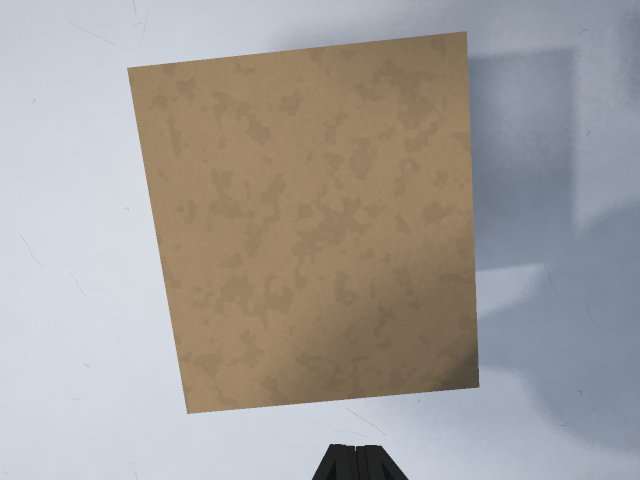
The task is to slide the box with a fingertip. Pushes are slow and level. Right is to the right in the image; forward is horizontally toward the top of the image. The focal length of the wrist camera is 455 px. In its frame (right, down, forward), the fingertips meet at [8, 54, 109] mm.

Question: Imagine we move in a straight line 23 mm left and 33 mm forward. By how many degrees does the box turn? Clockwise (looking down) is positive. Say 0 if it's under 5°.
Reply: 16
